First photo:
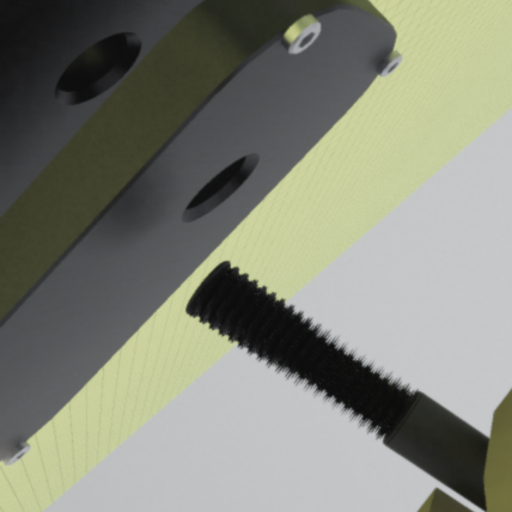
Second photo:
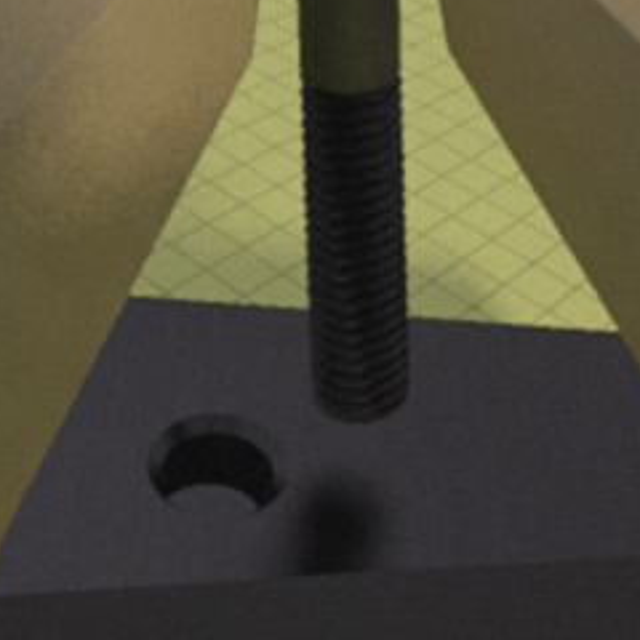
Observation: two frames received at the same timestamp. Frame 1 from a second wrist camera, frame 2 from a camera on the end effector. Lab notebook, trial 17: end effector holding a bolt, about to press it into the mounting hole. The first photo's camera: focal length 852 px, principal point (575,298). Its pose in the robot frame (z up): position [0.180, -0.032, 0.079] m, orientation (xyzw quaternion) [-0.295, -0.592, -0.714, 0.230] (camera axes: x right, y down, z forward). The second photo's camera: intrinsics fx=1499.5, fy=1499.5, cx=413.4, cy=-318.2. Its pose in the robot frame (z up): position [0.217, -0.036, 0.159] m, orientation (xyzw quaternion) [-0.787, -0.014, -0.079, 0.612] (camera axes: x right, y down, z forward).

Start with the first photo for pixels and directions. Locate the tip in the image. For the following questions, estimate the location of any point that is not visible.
(206,285)
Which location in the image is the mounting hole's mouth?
(221,188)
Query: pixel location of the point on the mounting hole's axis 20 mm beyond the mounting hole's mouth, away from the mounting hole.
(325,289)
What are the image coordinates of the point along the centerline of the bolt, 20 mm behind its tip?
(322,363)
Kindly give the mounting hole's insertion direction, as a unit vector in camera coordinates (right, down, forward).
[-0.69, -0.71, -0.12]
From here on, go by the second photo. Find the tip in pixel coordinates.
(360,393)
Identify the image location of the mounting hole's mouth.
(218,464)
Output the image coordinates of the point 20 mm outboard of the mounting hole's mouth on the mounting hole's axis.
(241,286)
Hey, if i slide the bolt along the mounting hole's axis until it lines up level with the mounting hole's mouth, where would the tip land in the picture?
(351,454)
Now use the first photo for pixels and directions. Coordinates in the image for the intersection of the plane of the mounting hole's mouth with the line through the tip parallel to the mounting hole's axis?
(168,250)
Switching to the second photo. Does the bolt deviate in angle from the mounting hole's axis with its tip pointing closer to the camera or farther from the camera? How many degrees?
3° closer
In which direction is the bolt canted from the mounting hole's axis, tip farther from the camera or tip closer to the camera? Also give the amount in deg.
3° closer
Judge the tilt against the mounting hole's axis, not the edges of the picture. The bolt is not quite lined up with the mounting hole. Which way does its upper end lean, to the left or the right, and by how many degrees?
To the left, 9°
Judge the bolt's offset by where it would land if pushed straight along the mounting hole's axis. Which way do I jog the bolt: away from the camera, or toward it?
toward
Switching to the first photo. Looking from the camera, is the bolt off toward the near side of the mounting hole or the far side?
Far side
